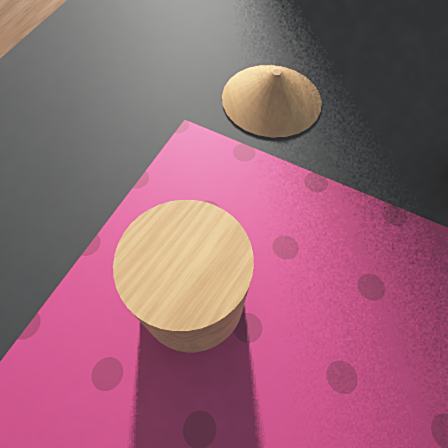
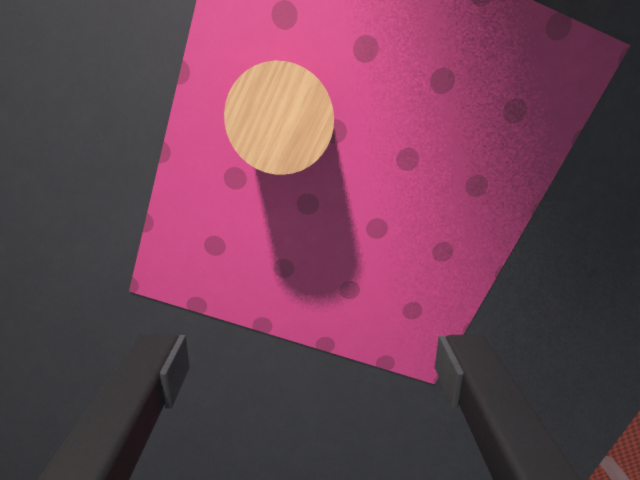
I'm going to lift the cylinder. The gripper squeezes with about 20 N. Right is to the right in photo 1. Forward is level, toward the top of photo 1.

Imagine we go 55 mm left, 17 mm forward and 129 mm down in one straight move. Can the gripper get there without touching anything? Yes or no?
Yes
